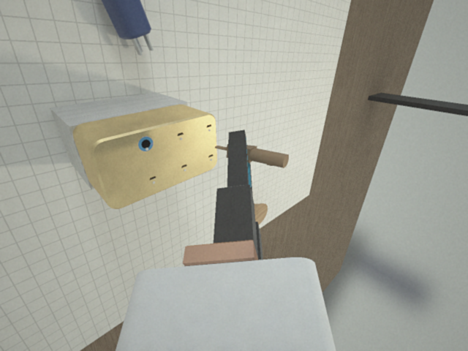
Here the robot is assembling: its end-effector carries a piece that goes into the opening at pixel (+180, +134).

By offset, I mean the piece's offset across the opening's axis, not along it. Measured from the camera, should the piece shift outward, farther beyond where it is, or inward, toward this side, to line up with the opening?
Inward
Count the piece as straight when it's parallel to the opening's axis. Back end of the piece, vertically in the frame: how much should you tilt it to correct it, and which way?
11°, down
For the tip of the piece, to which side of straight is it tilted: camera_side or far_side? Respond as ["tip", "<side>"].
["tip", "camera_side"]
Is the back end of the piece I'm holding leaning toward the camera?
No.
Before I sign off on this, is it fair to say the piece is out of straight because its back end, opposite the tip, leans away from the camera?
Yes
